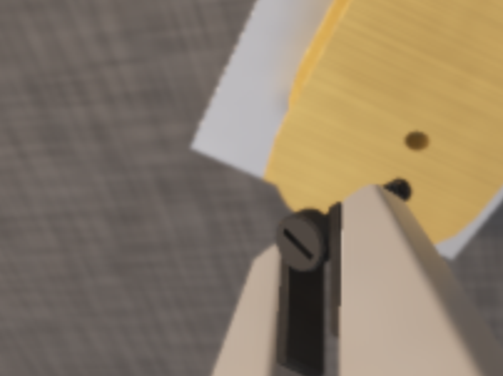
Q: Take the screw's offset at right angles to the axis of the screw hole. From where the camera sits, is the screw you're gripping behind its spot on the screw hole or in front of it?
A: In front
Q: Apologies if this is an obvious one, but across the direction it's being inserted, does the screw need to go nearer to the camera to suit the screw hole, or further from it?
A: further
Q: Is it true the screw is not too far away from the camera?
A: Yes
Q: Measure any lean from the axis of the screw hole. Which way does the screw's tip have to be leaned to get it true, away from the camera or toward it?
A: Toward
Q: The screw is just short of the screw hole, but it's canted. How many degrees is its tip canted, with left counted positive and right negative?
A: -26°
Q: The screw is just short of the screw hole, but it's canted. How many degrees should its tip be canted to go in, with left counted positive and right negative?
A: +26°
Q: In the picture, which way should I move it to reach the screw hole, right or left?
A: right
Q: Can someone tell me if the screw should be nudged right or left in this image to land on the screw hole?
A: It should be nudged right.
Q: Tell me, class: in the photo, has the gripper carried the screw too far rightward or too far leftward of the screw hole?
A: It has carried it too far leftward.
